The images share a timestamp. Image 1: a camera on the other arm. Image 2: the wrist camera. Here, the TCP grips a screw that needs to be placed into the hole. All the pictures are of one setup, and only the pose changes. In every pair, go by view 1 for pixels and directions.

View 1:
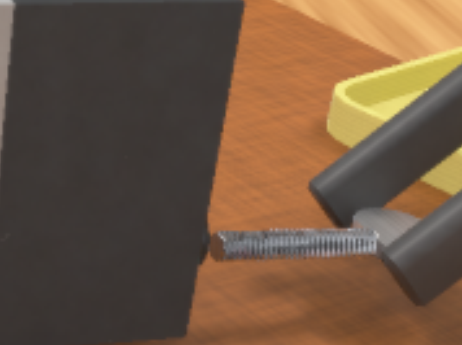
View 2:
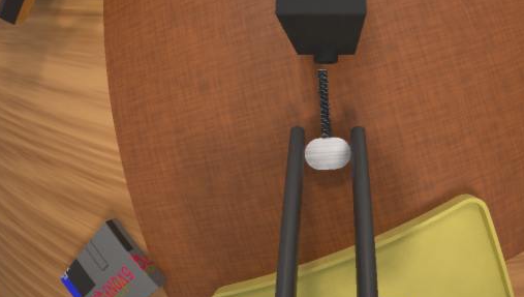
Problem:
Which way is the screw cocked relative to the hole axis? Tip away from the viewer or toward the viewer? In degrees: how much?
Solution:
Toward, 6°
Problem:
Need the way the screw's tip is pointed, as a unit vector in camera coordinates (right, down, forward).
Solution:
[-0.94, 0.02, -0.33]
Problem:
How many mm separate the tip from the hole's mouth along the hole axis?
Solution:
3.4 mm

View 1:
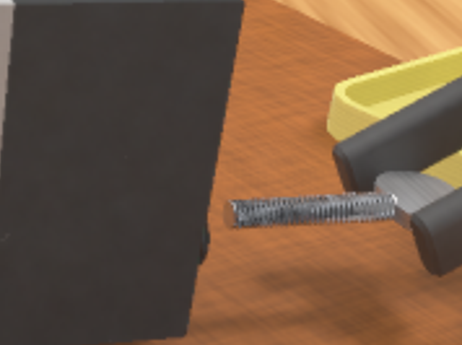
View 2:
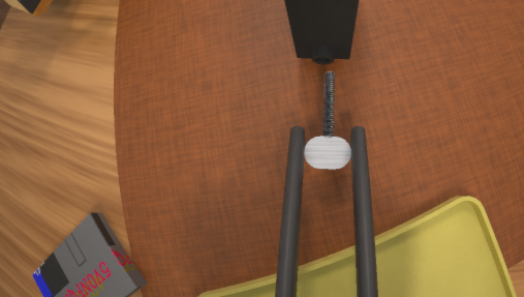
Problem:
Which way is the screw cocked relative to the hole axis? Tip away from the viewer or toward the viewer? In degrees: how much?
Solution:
0°
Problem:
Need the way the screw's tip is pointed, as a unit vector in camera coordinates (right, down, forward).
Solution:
[-0.97, 0.05, -0.24]
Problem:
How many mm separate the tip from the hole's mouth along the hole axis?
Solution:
7.9 mm

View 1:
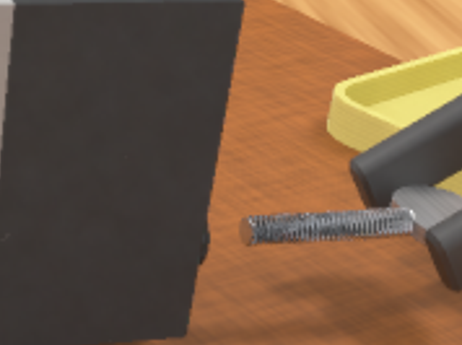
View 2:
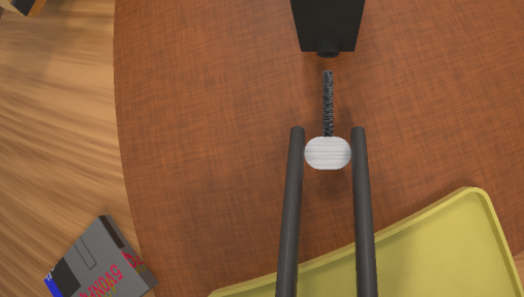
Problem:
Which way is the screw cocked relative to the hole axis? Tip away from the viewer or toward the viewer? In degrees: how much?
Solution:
0°
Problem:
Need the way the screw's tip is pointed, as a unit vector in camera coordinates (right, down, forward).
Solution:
[-0.97, 0.05, -0.24]
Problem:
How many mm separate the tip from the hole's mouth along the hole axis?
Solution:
9.9 mm

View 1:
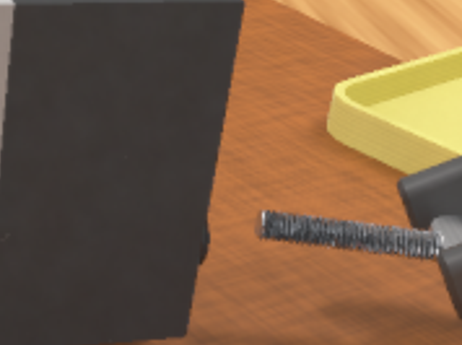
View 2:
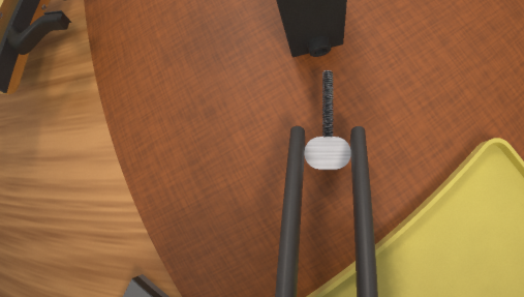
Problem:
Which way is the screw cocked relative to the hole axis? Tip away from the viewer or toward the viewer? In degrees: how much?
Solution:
Away, 12°
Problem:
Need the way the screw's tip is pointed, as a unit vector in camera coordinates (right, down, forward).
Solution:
[-0.99, -0.13, -0.02]
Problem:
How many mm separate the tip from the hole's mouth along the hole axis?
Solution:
12.7 mm

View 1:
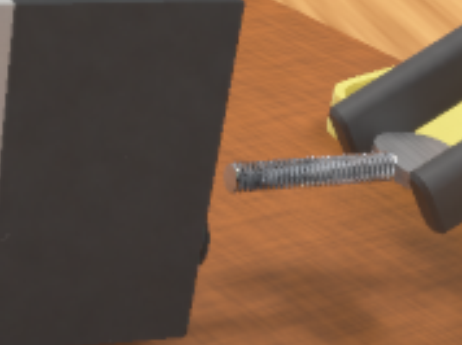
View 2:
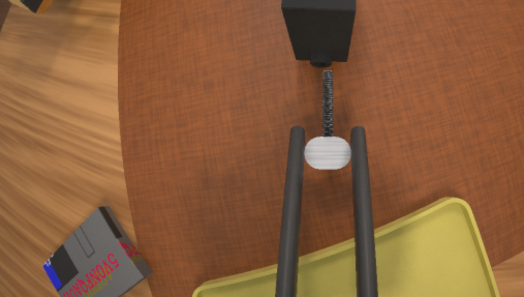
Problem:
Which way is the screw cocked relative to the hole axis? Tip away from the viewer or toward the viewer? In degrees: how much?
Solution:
Toward, 2°
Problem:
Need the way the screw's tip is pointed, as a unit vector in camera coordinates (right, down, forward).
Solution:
[-0.96, 0.07, -0.27]
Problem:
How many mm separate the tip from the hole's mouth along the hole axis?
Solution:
7.0 mm
